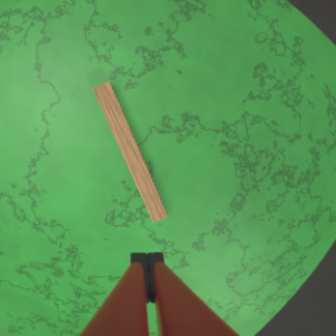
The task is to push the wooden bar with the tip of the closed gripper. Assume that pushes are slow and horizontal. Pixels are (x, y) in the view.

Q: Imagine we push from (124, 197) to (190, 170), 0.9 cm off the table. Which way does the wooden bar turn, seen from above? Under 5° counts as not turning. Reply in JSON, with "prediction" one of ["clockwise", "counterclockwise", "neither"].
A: {"prediction": "counterclockwise"}
